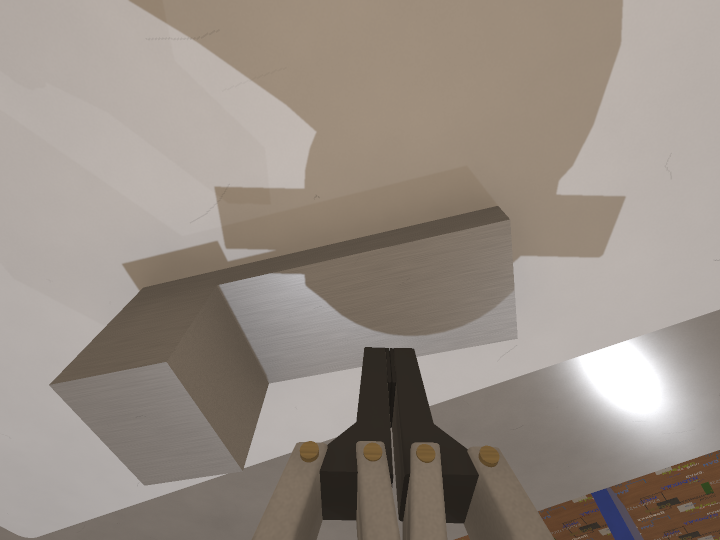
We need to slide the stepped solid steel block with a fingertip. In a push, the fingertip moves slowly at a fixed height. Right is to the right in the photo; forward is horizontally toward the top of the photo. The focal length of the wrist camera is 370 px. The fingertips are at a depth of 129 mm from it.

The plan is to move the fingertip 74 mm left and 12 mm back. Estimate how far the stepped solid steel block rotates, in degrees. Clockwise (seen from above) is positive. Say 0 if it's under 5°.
0

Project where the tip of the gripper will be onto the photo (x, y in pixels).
[185, 393]

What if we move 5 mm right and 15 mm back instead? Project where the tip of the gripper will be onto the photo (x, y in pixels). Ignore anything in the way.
[398, 401]
